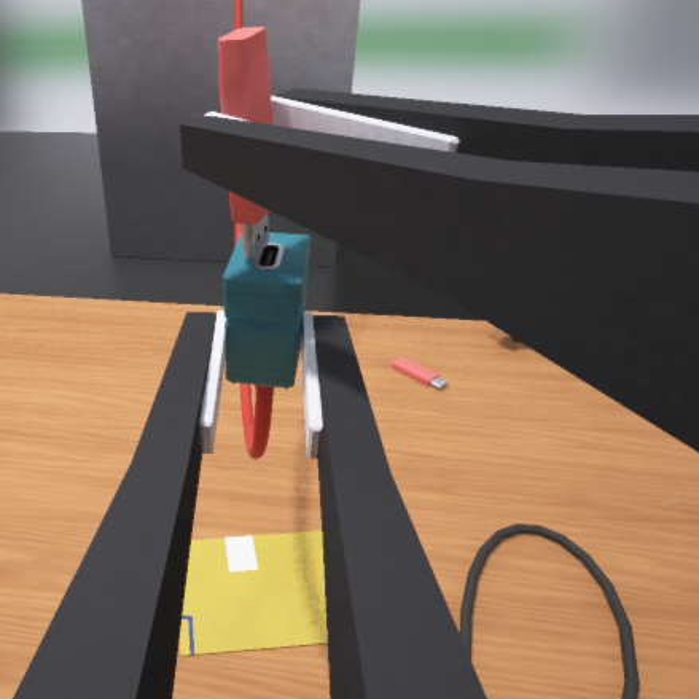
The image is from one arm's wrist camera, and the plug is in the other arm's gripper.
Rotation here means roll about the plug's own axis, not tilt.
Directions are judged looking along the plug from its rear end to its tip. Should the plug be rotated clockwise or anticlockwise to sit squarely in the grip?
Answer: Clockwise
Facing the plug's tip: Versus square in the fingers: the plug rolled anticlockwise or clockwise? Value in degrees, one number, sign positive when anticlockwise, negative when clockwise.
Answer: -21.1
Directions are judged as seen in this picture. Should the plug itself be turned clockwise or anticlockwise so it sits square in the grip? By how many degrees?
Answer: 21.1° clockwise
